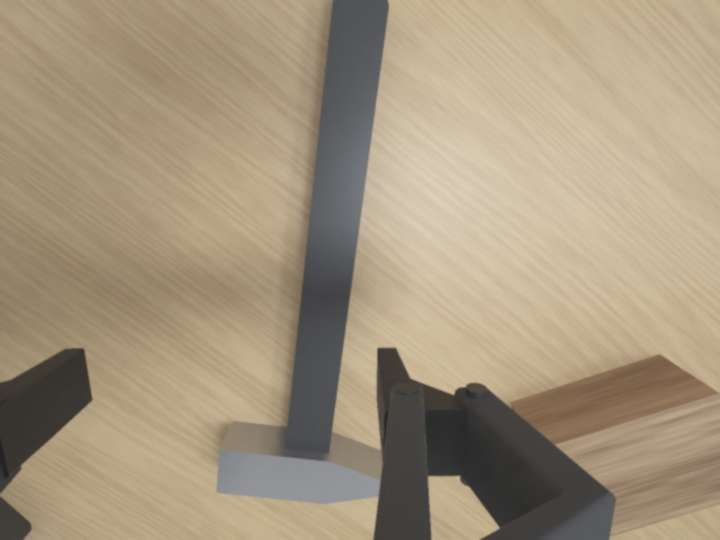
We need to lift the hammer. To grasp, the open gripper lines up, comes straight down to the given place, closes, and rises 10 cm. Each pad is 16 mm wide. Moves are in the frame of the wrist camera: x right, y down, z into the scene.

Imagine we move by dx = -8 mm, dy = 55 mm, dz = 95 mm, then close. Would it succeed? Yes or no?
No

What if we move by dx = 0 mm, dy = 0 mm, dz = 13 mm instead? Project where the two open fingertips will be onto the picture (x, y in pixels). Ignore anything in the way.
[113, 365] and [374, 364]

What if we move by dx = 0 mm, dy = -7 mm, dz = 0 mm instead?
[88, 351] and [376, 350]

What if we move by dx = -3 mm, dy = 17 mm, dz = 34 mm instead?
[137, 399] and [364, 398]

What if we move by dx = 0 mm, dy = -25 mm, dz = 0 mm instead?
[88, 285] and [376, 284]

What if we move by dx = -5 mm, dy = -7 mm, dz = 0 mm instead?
[72, 351] and [360, 350]
